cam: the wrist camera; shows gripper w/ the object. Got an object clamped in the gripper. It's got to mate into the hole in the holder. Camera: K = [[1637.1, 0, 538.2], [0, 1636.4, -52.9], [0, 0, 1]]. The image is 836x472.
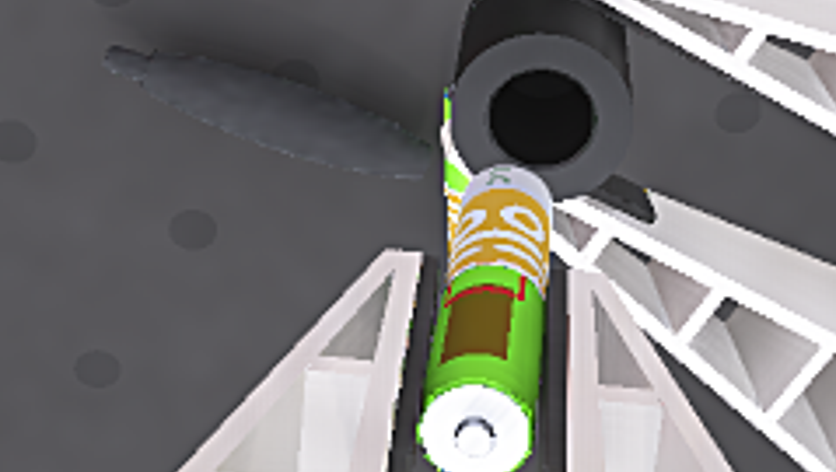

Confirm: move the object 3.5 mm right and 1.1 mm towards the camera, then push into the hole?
Yes. It's already straight, so go ahead.
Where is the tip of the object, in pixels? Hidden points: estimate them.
(507, 206)
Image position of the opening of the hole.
(541, 120)
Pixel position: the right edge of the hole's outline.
(593, 123)
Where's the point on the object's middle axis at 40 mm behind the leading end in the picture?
(479, 407)
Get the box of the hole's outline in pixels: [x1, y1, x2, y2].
[488, 71, 593, 168]
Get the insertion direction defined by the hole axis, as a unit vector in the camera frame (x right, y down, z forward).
[0.02, -0.31, 0.95]
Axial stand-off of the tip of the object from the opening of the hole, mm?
22.0 mm
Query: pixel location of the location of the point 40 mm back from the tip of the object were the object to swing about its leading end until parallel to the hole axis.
(491, 408)
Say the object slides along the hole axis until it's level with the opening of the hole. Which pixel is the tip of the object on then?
(513, 127)
